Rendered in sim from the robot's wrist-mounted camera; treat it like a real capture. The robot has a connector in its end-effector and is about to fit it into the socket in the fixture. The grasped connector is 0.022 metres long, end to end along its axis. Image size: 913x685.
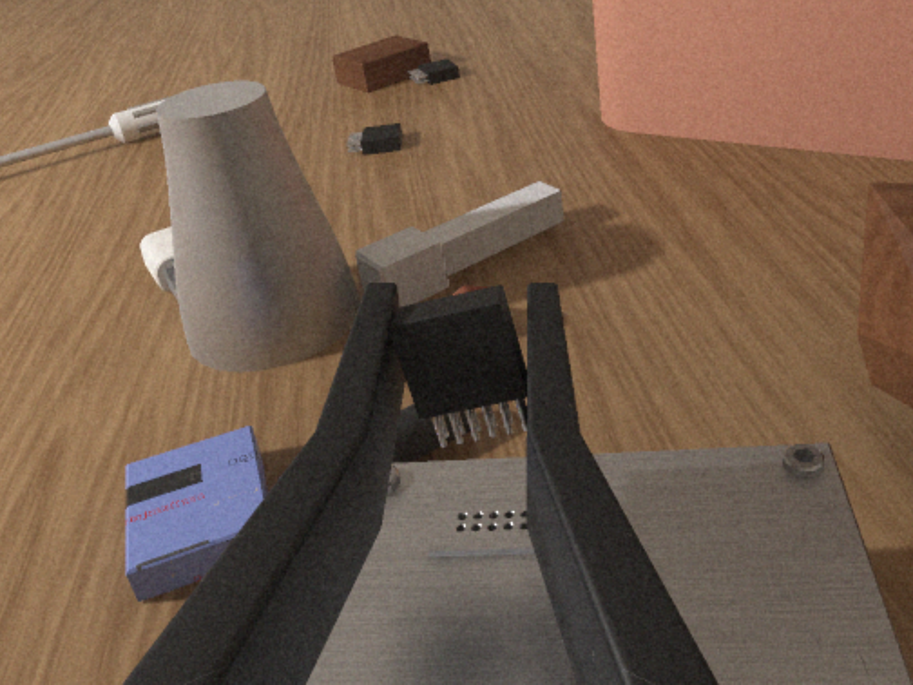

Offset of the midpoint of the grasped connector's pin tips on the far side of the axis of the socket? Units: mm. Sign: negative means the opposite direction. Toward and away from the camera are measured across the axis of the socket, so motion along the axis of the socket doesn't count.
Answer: 0.0
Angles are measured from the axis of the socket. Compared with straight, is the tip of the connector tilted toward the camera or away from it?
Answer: The tip is tilted 9° toward the camera.
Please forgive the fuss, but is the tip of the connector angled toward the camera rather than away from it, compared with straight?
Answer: Yes
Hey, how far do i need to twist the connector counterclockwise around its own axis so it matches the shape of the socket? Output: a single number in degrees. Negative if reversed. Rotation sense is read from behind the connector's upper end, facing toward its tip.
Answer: -3
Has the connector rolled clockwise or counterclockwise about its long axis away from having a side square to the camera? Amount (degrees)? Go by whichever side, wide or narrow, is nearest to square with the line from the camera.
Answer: 14° clockwise
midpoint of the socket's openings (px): (500, 520)
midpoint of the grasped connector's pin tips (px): (485, 432)
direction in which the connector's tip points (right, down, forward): [0.25, 0.90, 0.35]
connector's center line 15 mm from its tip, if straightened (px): (471, 350)
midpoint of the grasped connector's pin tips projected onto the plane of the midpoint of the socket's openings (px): (500, 520)
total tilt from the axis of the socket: 11°
